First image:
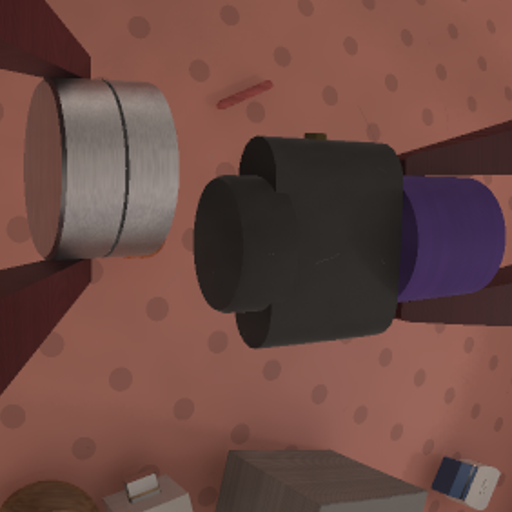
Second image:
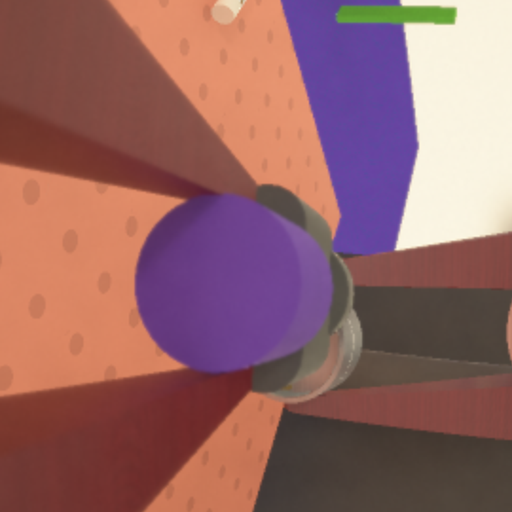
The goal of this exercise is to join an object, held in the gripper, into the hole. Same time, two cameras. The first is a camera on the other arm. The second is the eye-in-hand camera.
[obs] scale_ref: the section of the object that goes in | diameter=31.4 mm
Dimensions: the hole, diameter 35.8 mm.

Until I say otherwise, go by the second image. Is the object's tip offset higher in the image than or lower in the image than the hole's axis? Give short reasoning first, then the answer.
Tip at [304, 293], hole at [286, 343]
Gap along the axis ≈ 13.6 mm
Pushed straight in, it lands at [318, 292]
Its miss has a component of 46.8 px up in the image
Scale that way ≈ 3.04 px/mm
Offset = 46.8 / 3.04 = 15.4 mm
=> Higher

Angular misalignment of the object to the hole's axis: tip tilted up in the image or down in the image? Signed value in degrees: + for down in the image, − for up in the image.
1

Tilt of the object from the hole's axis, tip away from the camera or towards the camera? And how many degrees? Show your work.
If it were straight, the object would be seen about 20° from end-on
It's seen about 12° from end-on
Its rear end leans 20 - 12 = 8° towards the camera, so its tip points away from the camera
=> Away, 8°

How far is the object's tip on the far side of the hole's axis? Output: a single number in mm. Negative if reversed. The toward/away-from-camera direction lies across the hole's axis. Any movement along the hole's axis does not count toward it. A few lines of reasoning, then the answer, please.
The second image: tip at [304, 293], hole at [286, 343]
The first image: tip at [215, 244], hole at [141, 168]
Let g be the gap along the axis, d the offset away from the second image's camera, and s the offset downward in the second image
s ≈ -15.4 mm
In the second image it looks -8.4 mm out along the axis: 0.37 g + 0.92 d + 0.09 s = -8.4
In the first image it looks 16.6 mm out along the axis: 0.93 g - 0.37 d + 0.06 s = 16.6
Solving: g = 13.6 mm, d = -13.1 mm
=> -13.1
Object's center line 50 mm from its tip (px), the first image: [390, 239]
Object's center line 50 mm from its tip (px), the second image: [257, 287]
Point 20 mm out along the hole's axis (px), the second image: [263, 349]
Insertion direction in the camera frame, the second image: [0.28, 0.01, 0.96]
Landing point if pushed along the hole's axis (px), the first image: [160, 248]
